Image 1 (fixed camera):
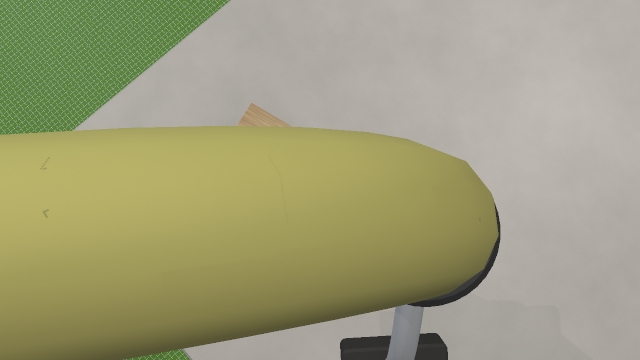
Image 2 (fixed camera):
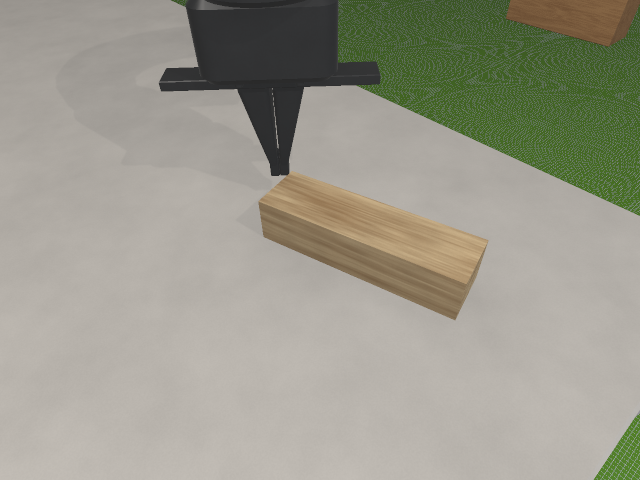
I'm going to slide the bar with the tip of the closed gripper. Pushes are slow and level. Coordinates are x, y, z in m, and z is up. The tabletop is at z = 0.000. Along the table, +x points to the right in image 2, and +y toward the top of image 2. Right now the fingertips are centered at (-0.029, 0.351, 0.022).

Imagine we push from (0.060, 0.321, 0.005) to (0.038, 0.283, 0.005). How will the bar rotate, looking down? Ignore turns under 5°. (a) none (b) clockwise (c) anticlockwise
b
